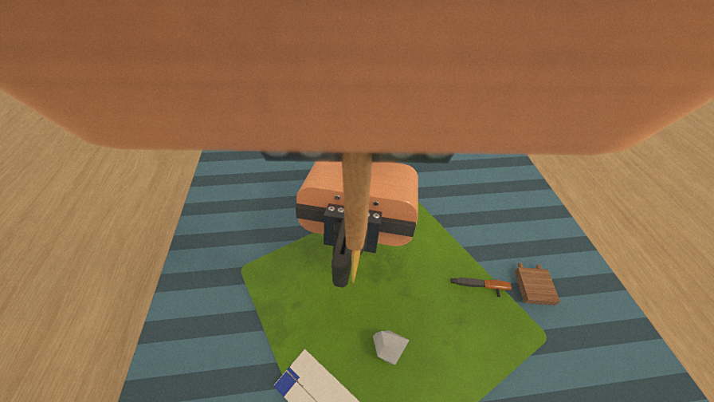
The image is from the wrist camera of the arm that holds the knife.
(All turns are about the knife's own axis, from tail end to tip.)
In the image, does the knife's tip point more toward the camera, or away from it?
Away
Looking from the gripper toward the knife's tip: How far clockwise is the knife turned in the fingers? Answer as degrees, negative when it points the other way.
11
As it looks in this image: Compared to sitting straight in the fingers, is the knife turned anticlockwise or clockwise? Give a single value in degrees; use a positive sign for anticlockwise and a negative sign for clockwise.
-11
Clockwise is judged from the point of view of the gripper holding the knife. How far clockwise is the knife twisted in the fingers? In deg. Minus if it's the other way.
11
